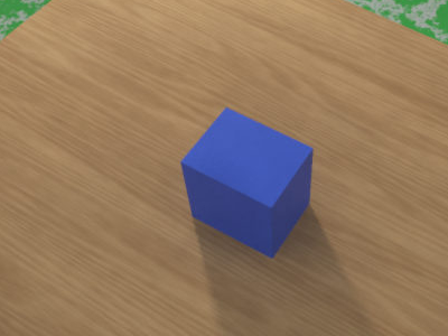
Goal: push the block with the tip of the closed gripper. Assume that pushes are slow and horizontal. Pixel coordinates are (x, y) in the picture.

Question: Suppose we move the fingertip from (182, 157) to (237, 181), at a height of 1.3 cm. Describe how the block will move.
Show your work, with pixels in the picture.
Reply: In the picture, it goes mostly right.
The center of mass is at (249, 184). Projected to the push's height, it's at (250, 199).
The push's line passes above the center of mass.
Pushing right, above the center of mass, turns it clockwise.
Answer: It slides, and turns clockwise by about 5° (seen from above).
